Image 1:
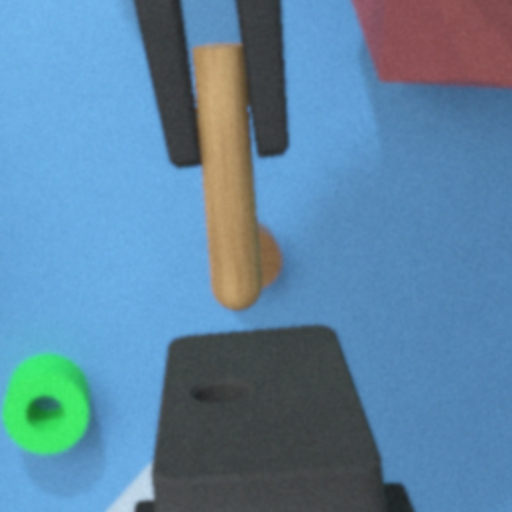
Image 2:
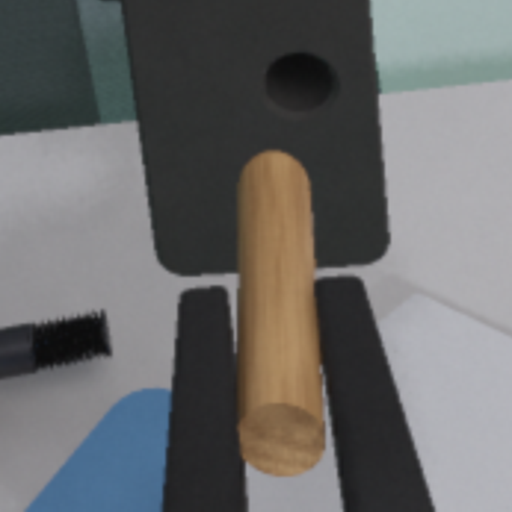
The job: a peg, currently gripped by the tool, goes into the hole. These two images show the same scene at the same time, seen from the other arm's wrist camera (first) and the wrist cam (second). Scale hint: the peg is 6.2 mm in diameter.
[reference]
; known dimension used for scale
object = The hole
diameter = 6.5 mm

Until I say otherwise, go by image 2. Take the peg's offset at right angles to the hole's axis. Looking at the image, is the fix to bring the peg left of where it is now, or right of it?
The fix is to bring it right.
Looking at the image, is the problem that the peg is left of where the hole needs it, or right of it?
It's left of it.
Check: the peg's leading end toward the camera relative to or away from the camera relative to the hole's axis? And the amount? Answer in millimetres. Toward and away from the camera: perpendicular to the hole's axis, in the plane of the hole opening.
2.4 mm away
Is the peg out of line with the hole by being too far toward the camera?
No
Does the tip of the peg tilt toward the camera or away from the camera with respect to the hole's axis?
away
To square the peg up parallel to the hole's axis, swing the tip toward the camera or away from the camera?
toward
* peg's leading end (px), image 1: (238, 308)
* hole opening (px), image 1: (221, 390)
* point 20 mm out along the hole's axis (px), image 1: (203, 224)
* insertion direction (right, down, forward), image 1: [0.11, 0.99, 0.02]
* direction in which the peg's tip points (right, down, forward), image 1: [0.08, 0.99, 0.08]
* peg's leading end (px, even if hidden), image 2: (273, 167)
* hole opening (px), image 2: (299, 86)
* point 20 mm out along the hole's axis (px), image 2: (315, 227)
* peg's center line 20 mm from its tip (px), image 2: (277, 320)
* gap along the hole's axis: 8.8 mm
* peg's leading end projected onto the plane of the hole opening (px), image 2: (268, 109)
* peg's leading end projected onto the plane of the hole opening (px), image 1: (246, 380)
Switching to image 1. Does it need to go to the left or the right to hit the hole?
left
